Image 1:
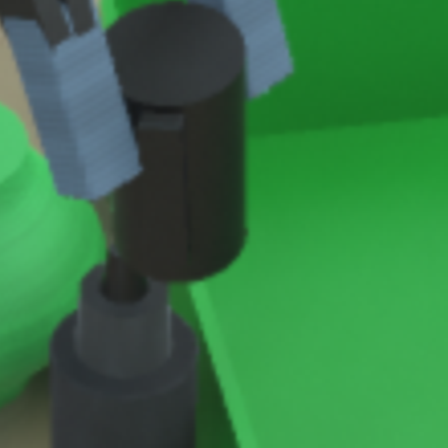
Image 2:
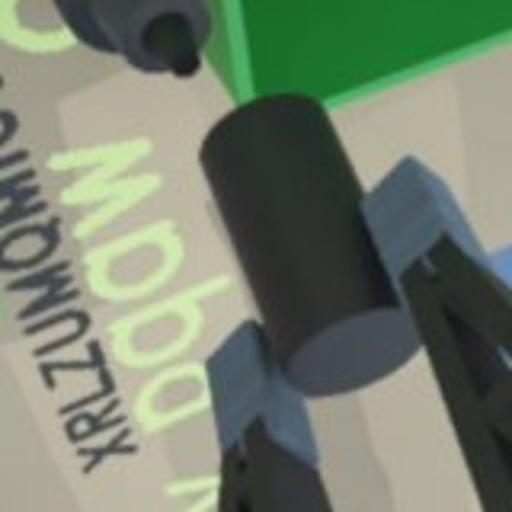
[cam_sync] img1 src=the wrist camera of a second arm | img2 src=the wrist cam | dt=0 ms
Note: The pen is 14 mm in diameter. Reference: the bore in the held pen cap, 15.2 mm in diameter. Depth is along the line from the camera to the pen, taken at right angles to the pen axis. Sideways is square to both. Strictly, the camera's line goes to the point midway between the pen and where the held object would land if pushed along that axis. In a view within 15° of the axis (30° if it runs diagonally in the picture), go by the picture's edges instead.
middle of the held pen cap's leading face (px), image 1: [180, 232]
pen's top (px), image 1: [124, 247]
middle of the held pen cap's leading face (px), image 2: [263, 138]
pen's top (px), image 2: [186, 65]
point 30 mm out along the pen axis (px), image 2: [282, 214]
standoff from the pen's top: 8.8 mm
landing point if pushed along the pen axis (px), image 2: [237, 99]
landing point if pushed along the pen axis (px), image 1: [178, 282]

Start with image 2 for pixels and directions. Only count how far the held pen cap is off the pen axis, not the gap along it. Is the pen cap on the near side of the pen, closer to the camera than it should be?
No

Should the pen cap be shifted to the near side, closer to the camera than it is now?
Yes

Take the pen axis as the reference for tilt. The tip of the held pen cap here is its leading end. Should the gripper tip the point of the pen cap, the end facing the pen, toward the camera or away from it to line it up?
Away from it

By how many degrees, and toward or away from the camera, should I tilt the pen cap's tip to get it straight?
8 degrees, away from the camera.

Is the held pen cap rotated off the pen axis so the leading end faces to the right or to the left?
right

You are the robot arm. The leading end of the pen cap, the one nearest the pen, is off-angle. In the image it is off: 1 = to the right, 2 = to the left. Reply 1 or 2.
1

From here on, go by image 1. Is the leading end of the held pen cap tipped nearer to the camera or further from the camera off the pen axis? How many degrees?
11° further

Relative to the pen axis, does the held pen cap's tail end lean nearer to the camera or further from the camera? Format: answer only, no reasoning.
nearer
